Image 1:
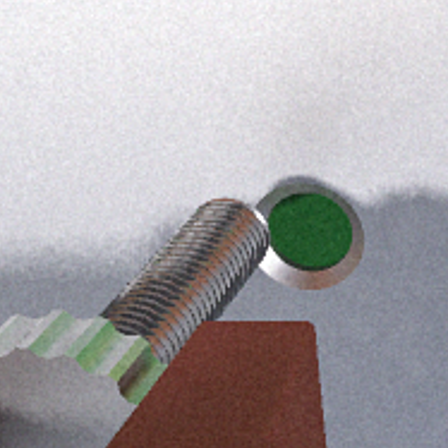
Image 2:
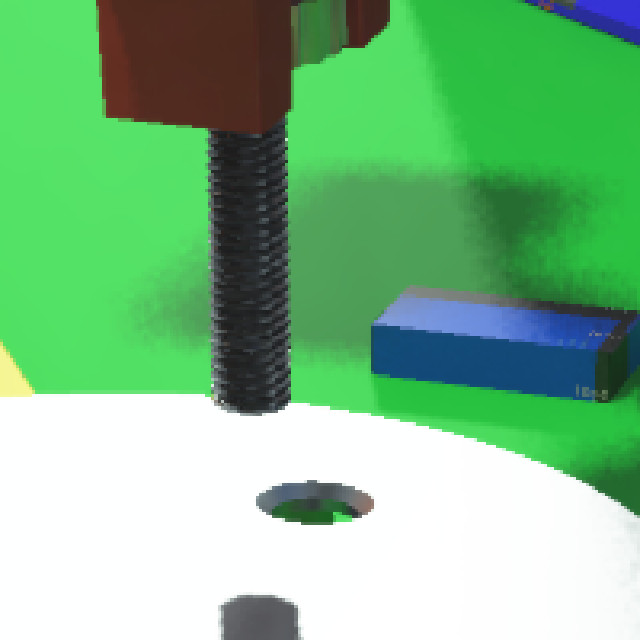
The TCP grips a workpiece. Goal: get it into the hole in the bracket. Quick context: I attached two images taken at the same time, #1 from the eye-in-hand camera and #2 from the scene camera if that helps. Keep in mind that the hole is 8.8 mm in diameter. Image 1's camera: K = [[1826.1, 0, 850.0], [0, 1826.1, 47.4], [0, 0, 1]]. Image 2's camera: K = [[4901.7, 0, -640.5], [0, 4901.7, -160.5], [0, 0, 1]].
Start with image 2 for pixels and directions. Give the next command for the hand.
Move the workpiece 0.0061 m to the right and 0.0018 m away from the viewer. Then slide it straight in.
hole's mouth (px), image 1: x=306, y=237
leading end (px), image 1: x=230, y=234
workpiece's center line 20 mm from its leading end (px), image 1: x=153, y=327
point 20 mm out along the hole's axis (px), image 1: x=248, y=323
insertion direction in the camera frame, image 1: [-0.02, -0.29, 0.96]
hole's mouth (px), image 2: x=315, y=502
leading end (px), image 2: x=251, y=402
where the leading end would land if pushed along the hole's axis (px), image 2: x=252, y=508
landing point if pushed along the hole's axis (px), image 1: x=263, y=190
